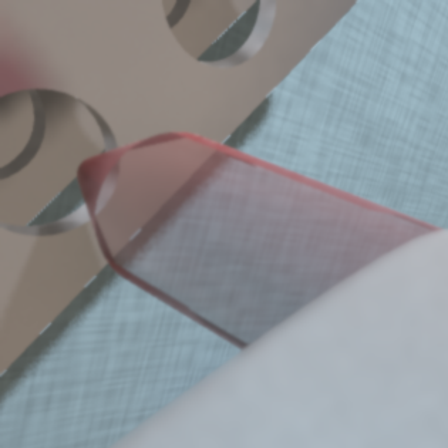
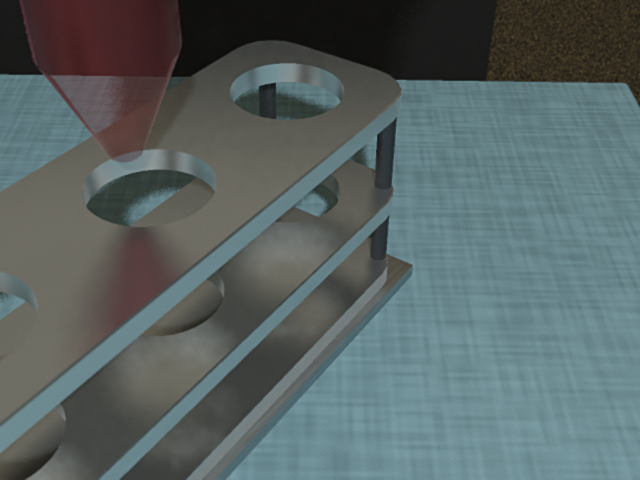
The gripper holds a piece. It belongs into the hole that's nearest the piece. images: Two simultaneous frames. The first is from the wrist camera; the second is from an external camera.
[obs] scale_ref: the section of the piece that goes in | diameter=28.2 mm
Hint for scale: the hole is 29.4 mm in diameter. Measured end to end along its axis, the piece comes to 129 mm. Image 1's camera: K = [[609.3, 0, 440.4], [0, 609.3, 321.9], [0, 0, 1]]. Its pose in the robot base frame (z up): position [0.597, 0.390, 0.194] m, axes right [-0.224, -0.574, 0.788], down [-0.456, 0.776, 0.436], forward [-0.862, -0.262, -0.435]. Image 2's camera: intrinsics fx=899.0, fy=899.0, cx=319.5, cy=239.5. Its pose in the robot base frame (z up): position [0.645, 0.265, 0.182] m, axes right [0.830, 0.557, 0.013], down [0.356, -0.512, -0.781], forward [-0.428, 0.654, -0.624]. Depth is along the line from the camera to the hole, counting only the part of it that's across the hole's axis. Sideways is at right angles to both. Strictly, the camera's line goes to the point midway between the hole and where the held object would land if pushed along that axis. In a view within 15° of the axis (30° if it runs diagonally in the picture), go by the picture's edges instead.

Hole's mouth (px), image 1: (46, 166)
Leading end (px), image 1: (95, 174)
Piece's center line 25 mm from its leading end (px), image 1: (174, 213)
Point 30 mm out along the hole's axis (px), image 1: (133, 221)
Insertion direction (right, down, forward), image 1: [-0.79, -0.44, 0.43]
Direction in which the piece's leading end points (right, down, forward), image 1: [-0.81, -0.38, 0.45]
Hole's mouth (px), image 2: (149, 185)
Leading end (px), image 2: (125, 152)
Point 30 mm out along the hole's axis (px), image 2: (133, 62)
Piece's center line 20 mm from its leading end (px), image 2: (111, 69)
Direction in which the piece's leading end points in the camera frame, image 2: [-0.01, 0.74, 0.67]
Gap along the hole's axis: 10 mm
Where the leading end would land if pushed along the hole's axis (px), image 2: (131, 191)
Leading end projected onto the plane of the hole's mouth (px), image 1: (67, 157)
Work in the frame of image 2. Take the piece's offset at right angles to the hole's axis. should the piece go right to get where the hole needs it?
yes
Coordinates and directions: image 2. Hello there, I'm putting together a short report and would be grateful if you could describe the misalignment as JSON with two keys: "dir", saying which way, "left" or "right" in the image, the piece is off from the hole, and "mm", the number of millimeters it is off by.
{"dir": "left", "mm": 4}
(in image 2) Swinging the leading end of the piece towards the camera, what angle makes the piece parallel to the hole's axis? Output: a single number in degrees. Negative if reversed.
3
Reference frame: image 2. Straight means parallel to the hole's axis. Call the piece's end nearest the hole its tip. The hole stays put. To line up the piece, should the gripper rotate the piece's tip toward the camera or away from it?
Rotate the tip 3° toward the camera.
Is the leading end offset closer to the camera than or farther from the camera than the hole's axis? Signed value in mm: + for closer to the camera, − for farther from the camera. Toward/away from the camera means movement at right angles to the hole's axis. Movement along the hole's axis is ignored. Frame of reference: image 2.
1
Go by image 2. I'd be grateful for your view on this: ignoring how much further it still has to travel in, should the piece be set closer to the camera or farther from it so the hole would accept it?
farther
